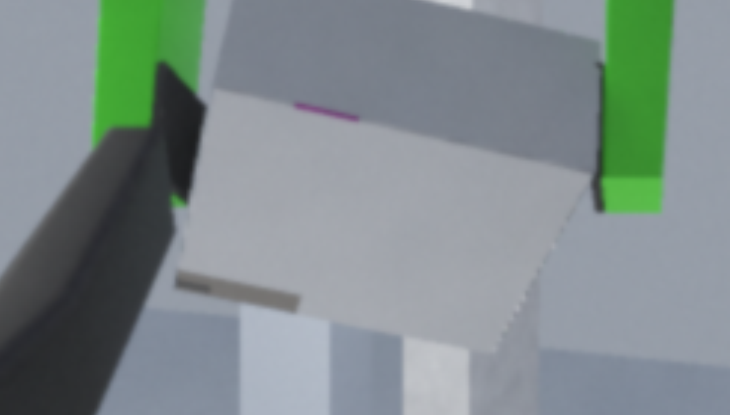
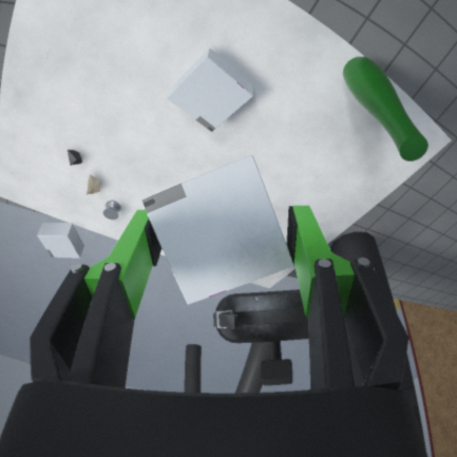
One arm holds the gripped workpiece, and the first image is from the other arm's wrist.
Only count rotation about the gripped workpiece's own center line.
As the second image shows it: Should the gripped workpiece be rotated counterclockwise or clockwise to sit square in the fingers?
clockwise
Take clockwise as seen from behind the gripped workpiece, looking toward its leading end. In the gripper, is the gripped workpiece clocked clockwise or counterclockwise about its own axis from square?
counterclockwise
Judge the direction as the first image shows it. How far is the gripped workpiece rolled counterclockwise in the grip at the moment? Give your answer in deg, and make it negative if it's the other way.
-20
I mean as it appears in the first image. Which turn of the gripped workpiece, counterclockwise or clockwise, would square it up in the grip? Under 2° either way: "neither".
counterclockwise
